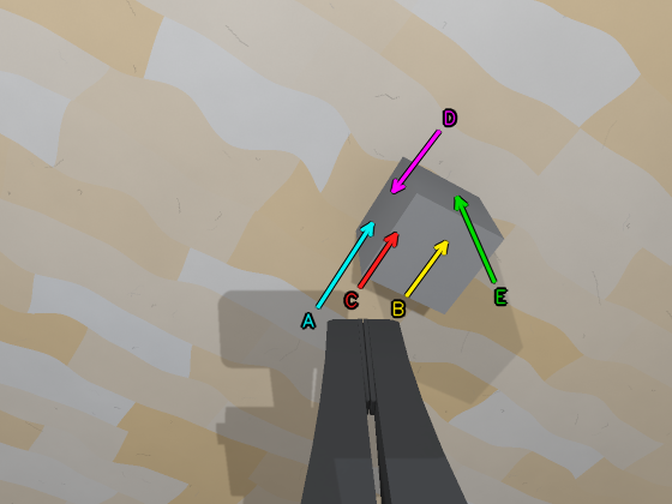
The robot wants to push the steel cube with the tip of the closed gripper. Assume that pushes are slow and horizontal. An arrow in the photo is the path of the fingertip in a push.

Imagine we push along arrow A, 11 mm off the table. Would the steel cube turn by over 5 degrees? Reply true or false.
true

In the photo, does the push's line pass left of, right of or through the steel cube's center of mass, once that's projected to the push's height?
Left of it

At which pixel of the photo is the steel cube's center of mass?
(423, 234)

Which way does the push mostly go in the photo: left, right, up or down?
up

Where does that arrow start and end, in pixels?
From (318, 306) to (371, 224)
